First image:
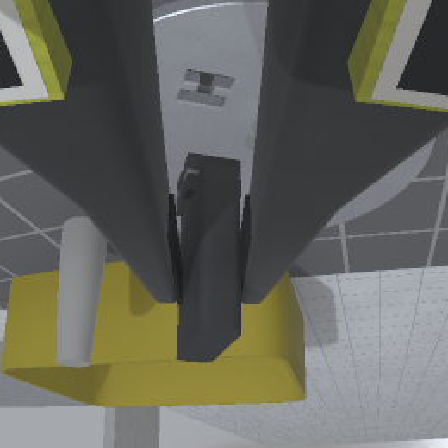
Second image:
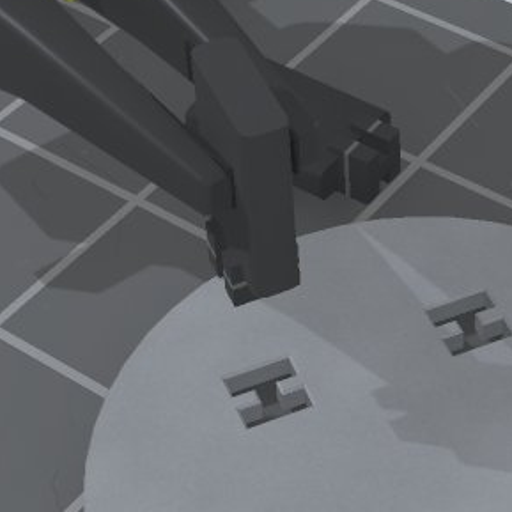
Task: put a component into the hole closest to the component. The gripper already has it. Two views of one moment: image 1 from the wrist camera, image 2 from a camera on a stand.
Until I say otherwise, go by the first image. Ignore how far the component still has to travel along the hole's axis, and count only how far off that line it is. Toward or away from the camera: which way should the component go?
Away from the camera
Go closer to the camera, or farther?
Farther.
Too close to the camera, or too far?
Too close.
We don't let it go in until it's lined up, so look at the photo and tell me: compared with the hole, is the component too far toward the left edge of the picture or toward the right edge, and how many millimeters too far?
Toward the right edge, 0.7 mm
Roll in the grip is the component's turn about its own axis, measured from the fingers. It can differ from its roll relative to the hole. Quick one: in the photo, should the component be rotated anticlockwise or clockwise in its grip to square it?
It should be rotated anticlockwise in its grip.
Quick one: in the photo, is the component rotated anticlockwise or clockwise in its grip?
It's rotated clockwise in its grip.
